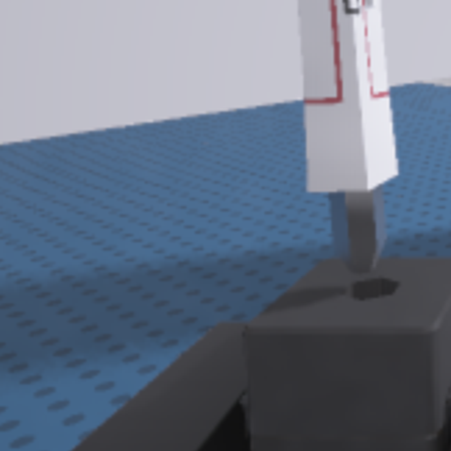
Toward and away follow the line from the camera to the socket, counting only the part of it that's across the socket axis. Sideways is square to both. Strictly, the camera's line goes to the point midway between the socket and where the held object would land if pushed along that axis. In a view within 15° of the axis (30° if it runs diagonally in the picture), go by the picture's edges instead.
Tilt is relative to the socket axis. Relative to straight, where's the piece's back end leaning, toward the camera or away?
It's leaning away from the camera.

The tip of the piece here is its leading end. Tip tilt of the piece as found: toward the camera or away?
As found, the tip is tilted 3° toward the camera.

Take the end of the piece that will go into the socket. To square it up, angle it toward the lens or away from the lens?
Away from the lens

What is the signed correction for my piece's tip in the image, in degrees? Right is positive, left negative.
-2°

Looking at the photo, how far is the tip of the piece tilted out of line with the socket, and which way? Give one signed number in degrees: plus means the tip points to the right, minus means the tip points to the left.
2°

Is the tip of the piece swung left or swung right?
It's swung right.

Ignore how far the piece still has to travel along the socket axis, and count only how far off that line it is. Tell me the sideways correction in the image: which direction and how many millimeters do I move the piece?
Right, 0.8 mm
